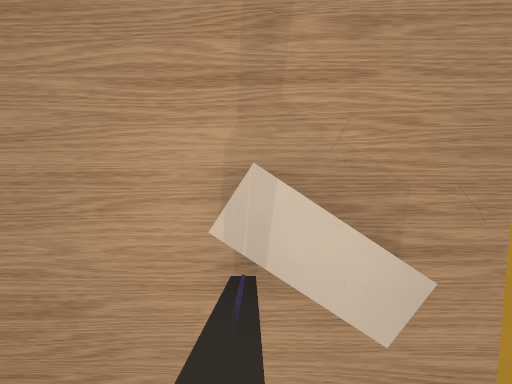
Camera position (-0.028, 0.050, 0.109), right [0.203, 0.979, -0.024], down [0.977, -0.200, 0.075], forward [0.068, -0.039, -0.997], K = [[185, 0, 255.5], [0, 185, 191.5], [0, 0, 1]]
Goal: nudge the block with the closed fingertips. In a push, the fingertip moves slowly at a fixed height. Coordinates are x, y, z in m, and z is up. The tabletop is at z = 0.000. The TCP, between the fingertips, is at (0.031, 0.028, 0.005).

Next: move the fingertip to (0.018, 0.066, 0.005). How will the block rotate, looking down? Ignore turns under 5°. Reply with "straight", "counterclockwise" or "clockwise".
straight

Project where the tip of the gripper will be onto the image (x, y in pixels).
(304, 251)

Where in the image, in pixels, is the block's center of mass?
(314, 247)
